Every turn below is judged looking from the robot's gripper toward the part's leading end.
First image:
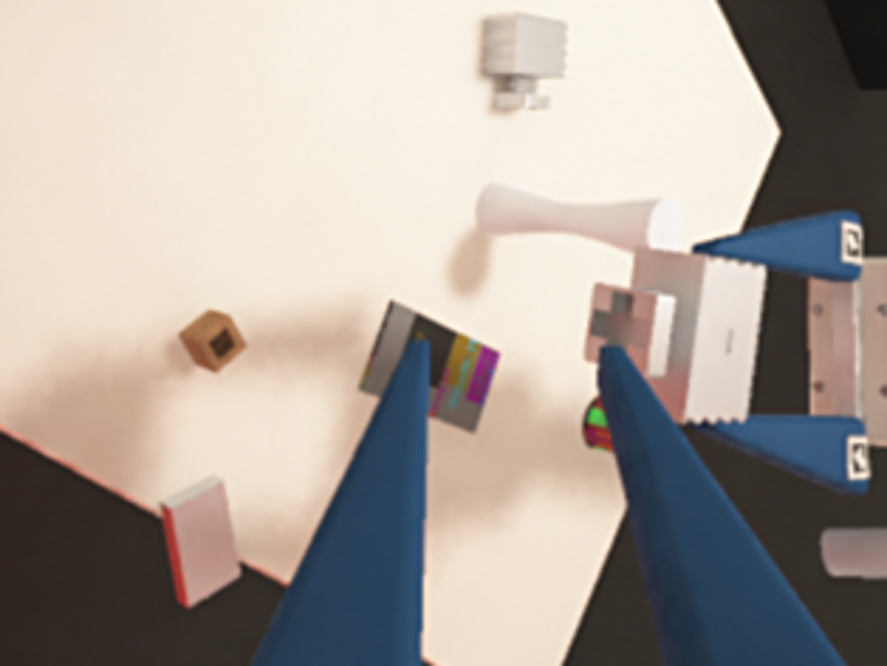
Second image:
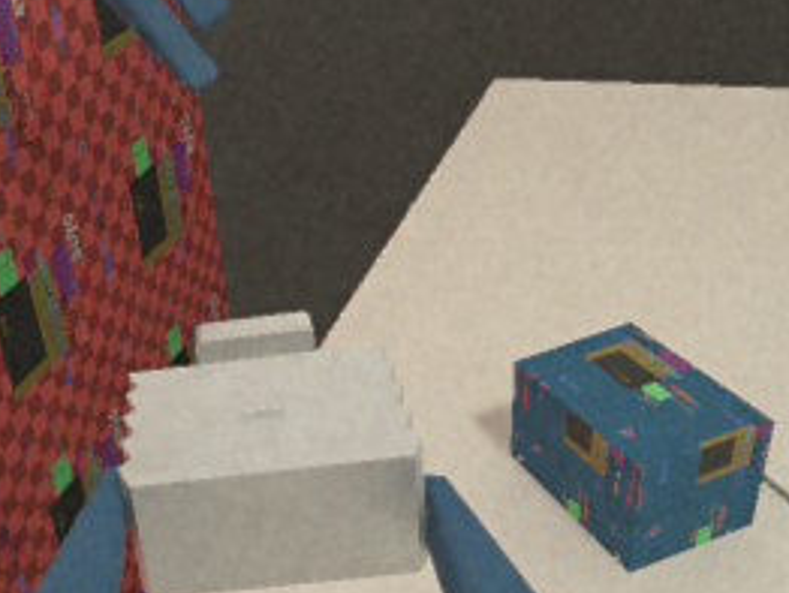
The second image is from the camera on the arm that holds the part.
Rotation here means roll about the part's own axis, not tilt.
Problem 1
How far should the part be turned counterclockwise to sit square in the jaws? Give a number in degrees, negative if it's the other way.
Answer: -9

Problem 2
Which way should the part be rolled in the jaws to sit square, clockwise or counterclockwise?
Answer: Clockwise
